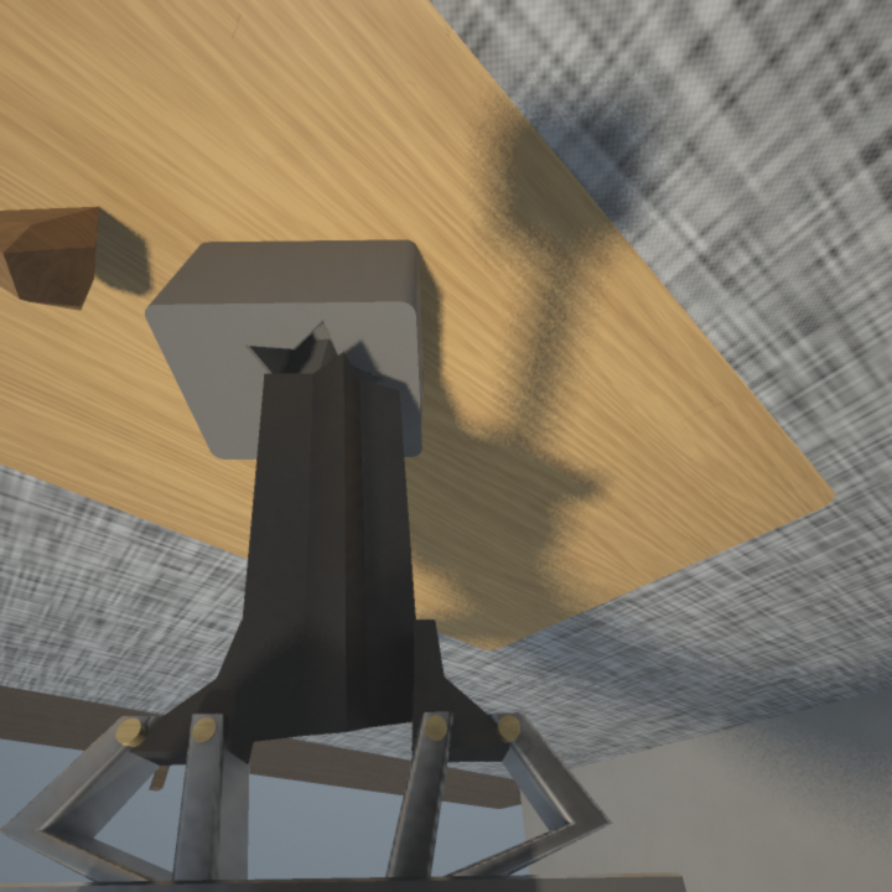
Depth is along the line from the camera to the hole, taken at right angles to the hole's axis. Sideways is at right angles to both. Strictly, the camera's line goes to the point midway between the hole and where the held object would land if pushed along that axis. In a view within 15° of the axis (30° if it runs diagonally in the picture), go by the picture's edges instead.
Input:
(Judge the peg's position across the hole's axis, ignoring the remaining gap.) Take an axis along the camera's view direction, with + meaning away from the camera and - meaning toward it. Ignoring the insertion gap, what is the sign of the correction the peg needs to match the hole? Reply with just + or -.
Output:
+
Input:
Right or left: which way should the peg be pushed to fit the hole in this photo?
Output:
It should be pushed to the left.
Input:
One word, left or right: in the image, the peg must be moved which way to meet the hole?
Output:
left
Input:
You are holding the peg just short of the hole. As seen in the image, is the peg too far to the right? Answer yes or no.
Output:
Yes
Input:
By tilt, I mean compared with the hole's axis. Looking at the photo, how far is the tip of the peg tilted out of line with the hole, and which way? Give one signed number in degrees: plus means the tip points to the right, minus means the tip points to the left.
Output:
-11°
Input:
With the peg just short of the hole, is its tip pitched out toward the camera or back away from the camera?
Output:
Out toward the camera
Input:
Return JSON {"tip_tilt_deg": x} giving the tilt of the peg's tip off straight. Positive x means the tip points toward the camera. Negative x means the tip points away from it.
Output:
{"tip_tilt_deg": 14}
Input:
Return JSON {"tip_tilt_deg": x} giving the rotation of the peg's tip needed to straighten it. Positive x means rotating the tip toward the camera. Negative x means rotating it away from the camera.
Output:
{"tip_tilt_deg": -14}
